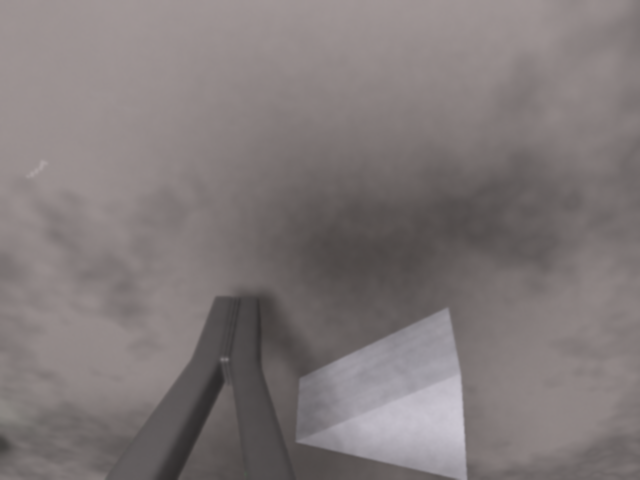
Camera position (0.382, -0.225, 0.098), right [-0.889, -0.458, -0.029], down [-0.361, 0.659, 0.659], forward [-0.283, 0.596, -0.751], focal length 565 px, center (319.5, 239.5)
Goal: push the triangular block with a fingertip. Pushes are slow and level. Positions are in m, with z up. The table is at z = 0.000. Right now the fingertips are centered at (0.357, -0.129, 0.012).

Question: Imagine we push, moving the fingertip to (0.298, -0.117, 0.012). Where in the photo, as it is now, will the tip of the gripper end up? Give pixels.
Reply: (422, 404)

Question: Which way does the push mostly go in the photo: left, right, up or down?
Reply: right

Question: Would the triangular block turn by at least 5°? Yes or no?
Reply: Yes
